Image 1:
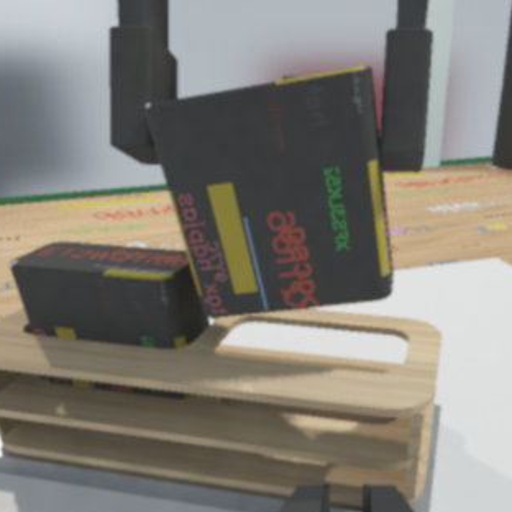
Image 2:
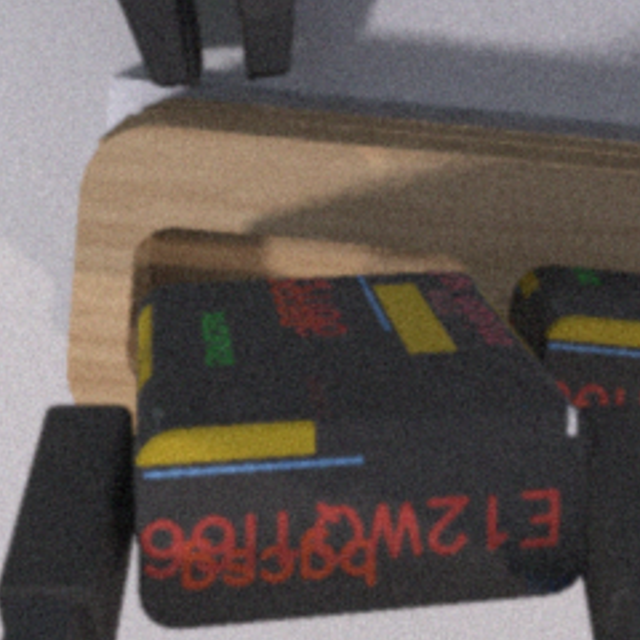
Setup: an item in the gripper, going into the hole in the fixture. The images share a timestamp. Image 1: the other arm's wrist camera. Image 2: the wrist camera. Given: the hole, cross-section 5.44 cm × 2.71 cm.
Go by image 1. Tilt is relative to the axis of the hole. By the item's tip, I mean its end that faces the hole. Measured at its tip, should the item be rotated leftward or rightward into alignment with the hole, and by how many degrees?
Leftward, 9°
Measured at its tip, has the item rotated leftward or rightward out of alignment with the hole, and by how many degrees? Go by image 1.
Rightward, 9°
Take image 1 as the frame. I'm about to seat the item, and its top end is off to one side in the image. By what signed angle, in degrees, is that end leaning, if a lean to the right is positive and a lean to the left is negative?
-9°
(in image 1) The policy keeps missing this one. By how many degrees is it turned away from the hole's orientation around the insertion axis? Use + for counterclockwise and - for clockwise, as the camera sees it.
6°
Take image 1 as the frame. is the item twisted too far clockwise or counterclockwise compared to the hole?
counterclockwise
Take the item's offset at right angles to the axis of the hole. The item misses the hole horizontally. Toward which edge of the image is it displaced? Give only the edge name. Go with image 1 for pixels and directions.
left
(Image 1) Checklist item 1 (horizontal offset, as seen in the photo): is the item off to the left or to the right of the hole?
Left
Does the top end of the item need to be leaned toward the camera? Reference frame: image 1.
Yes
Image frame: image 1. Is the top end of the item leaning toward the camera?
No
